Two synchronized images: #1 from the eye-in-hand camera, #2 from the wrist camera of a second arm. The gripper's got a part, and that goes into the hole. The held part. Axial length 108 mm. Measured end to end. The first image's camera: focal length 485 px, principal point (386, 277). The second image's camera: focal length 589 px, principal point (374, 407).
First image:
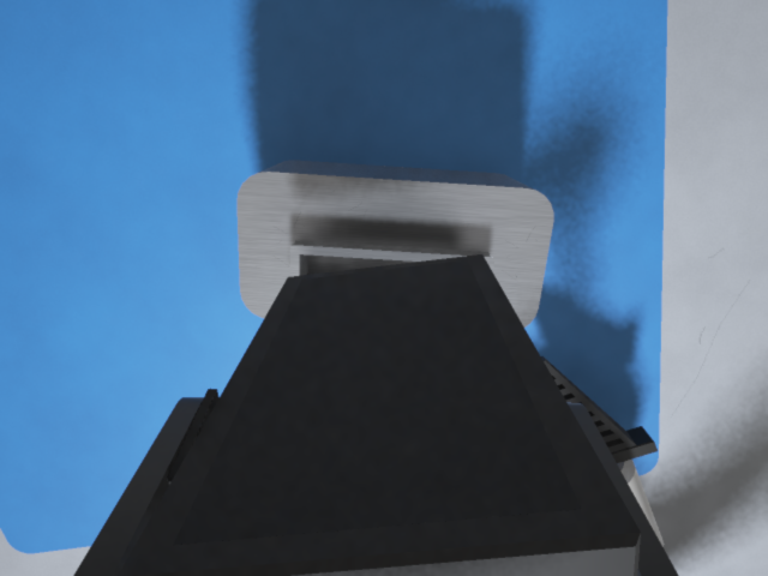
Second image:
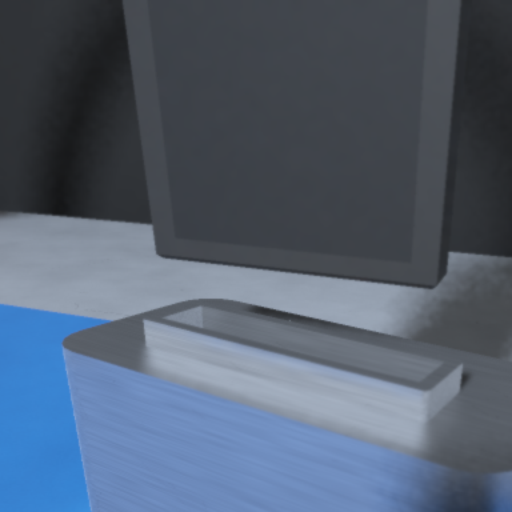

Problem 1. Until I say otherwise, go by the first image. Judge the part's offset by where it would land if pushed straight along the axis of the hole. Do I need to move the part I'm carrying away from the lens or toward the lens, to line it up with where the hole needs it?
I need to move it away from the lens.
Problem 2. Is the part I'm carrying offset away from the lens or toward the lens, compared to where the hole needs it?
It's offset toward the lens.
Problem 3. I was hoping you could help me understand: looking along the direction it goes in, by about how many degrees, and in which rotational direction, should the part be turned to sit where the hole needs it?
11° clockwise
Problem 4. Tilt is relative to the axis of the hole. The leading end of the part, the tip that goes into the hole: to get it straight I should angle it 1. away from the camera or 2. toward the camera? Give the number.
1
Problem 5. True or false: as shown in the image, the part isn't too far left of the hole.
False
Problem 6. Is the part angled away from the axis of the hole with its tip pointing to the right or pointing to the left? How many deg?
1° right
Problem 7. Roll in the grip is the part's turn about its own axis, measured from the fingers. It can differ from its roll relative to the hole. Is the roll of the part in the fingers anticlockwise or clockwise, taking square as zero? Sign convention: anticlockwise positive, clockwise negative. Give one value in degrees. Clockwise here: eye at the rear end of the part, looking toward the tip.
+8
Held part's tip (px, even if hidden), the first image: (386, 279)
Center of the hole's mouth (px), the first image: (391, 277)
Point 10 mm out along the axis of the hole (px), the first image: (391, 287)
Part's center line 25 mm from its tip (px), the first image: (385, 311)
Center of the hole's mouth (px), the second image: (294, 338)
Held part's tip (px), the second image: (298, 268)
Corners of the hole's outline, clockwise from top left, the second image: (161, 317), (201, 305), (444, 362), (418, 382)
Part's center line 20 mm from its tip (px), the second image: (295, 170)
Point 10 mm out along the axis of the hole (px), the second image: (294, 294)
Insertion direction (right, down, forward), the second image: [-0.06, 0.90, 0.43]
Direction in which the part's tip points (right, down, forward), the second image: [-0.04, 0.89, 0.46]
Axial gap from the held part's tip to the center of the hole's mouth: 14.7 mm
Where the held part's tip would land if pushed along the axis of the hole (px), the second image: (297, 332)
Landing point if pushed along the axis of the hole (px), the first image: (386, 266)
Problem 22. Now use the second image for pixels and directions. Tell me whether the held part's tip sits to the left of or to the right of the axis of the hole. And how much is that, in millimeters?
0.7 mm right
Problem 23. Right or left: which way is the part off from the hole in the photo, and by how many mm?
Right, 0.7 mm
